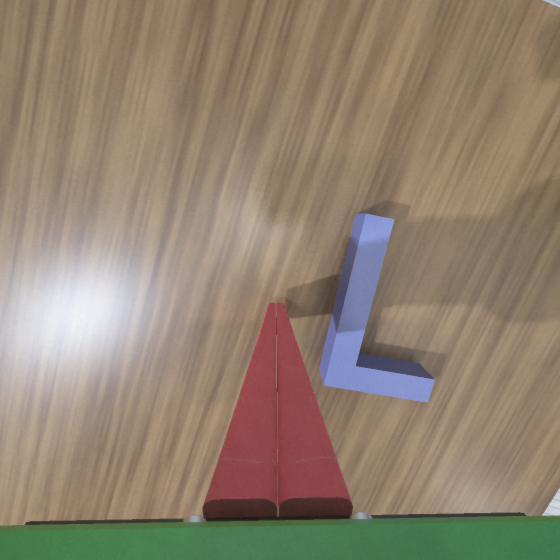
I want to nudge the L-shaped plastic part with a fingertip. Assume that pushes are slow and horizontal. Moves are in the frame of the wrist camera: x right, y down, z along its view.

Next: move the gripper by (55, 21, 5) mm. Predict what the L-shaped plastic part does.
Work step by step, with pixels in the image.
The push goes from (276, 315) to (369, 349).
In the image, it goes mostly right.
The center of mass is at (363, 327).
The push's line passes below the center of mass.
Pushing right, below the center of mass, turns it counterclockwise.
Answer: It slides, and turns counterclockwise by about 20° (seen from above).

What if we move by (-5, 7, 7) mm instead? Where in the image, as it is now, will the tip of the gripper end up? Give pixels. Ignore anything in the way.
(267, 326)

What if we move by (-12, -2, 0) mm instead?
(255, 312)

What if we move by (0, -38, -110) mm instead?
(269, 189)

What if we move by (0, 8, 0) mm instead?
(276, 328)
